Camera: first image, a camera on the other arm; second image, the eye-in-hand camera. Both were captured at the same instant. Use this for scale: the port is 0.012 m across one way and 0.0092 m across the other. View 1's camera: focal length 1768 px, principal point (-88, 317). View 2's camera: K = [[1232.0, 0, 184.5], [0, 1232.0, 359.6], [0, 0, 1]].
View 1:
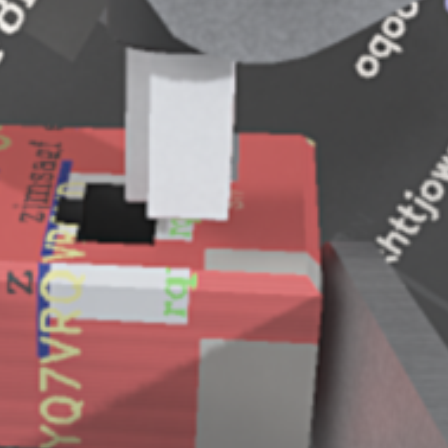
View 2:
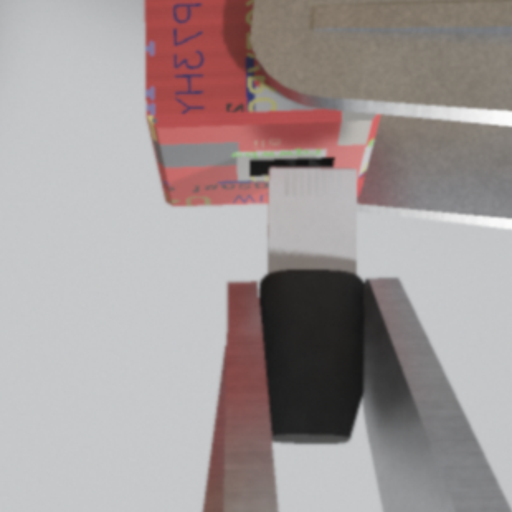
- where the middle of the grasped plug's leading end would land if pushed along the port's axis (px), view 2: (310, 150)
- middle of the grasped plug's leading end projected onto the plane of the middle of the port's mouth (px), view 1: (189, 228)
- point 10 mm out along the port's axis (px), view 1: (121, 110)
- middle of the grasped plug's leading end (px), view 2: (311, 174)
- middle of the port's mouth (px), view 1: (119, 212)
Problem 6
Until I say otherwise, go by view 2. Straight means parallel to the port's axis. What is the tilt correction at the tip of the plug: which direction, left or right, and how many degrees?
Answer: Left, 2°
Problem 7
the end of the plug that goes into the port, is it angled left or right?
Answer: right
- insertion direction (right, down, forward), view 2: [-0.02, -0.98, 0.19]
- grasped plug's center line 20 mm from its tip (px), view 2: (310, 317)
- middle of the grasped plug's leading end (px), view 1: (190, 192)
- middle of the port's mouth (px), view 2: (291, 166)
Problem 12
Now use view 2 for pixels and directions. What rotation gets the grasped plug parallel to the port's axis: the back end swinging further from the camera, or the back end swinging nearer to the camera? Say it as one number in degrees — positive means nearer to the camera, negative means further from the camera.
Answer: 1
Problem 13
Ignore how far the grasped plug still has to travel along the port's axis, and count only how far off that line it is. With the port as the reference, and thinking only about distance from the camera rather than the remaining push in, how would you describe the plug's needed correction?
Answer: Further from the camera
